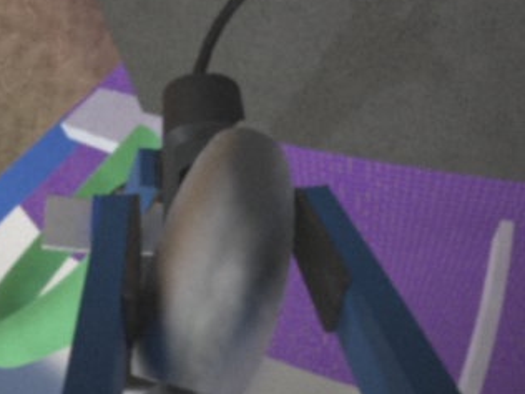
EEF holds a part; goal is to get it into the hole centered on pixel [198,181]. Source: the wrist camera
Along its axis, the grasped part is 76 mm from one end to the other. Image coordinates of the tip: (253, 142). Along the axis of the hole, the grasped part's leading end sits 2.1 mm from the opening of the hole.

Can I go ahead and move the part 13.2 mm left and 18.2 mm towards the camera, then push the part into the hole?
Not yet. That move goes the wrong way. Swing the part's tail end 18° right, pivoting on its tip. Twist it 11° clockwise, as seen from its tail end. Move the part 13.2 mm left and 18.2 mm away from the camera. Then push it straight in.
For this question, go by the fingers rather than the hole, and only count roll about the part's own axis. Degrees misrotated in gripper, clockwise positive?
-11°
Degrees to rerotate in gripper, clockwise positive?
+11°
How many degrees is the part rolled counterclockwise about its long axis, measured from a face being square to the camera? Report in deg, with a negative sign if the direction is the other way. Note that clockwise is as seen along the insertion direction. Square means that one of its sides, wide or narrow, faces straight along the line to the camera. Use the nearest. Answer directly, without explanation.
9
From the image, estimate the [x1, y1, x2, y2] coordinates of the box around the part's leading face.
[235, 120, 271, 162]
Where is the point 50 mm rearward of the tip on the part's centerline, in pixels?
(186, 388)
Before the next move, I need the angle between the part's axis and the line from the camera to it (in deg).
56°
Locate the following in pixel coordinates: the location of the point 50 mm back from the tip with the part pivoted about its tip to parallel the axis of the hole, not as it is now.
(287, 393)
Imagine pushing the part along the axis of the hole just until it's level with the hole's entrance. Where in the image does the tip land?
(252, 134)
